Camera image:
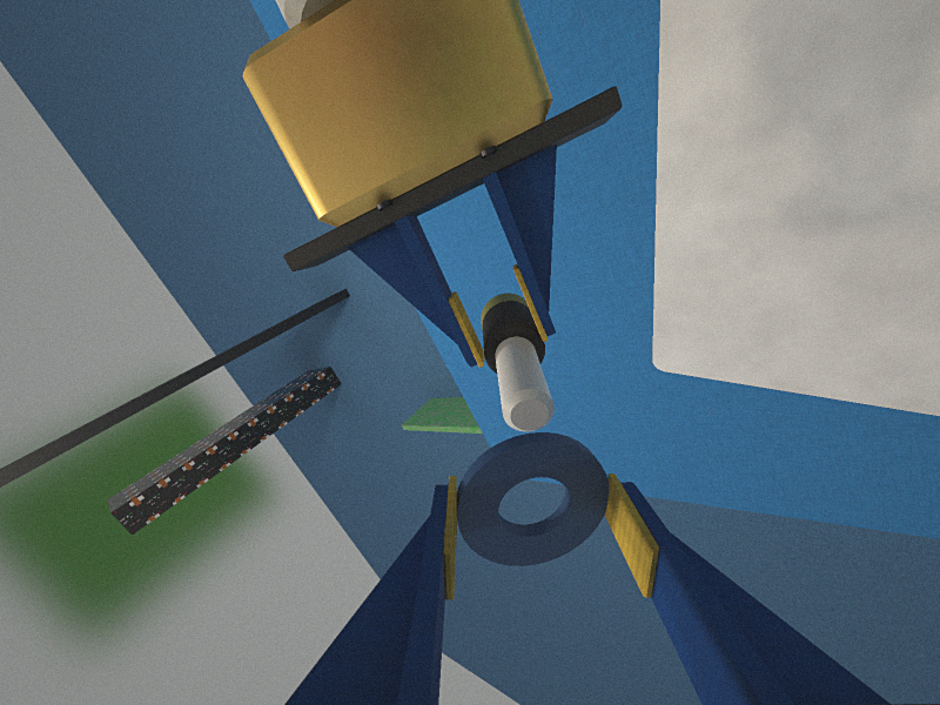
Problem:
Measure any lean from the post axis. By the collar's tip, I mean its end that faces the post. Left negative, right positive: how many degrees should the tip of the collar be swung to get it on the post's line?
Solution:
9.0°
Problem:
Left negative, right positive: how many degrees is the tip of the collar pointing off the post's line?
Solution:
-9.0°
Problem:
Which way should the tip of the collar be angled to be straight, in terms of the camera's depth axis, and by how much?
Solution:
Toward the camera, 3.3°
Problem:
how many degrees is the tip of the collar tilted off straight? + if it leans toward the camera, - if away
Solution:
-3.3°
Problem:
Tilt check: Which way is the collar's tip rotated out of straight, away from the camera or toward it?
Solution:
The tip is rotated 3.3° away from the camera.
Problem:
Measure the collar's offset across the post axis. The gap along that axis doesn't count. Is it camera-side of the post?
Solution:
No.
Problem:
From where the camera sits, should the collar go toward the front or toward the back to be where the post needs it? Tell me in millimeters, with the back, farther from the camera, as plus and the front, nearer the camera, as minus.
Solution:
-17 mm
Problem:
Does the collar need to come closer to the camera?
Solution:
Yes.
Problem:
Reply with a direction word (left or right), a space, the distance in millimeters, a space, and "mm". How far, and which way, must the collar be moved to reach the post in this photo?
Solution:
right 4 mm
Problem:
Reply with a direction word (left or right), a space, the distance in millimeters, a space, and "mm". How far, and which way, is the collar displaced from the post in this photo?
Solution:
left 4 mm
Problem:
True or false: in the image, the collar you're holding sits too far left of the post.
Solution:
True
